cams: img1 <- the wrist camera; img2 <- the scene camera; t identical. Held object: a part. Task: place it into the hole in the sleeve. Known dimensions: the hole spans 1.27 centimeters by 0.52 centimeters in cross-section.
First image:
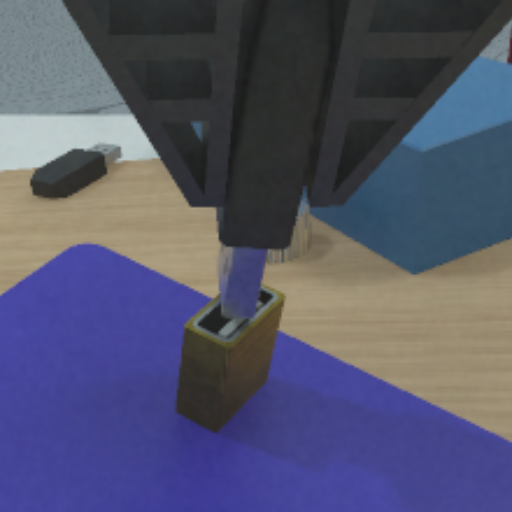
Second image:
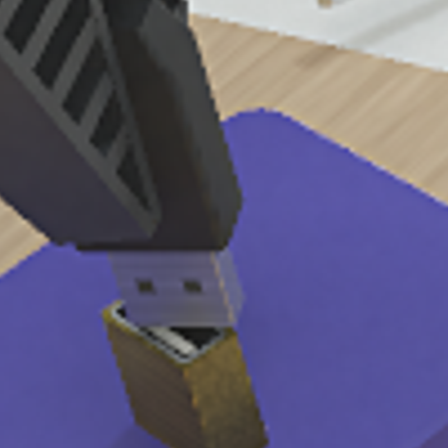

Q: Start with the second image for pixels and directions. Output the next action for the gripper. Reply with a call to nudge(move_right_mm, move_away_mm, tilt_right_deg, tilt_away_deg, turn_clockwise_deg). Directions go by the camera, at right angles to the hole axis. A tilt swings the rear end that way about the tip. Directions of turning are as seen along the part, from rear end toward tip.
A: nudge(-2.3, 1.0, 0, 1, 36)
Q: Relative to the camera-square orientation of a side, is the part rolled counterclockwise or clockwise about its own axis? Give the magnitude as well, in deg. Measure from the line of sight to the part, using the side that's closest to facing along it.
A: 26.0° clockwise
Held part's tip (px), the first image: (235, 291)
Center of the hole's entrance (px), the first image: (236, 310)
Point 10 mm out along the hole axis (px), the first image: (246, 245)
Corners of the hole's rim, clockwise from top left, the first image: (195, 324), (244, 281), (275, 295), (227, 340)
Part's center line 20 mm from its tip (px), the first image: (260, 150)
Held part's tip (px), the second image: (187, 313)
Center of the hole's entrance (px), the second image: (167, 322)
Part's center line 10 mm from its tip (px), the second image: (165, 241)
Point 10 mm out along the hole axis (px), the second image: (145, 250)
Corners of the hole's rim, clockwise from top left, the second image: (113, 311), (150, 285), (222, 333), (185, 360)
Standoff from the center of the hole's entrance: 1 mm
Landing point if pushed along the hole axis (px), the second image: (189, 321)
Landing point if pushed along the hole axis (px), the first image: (233, 298)
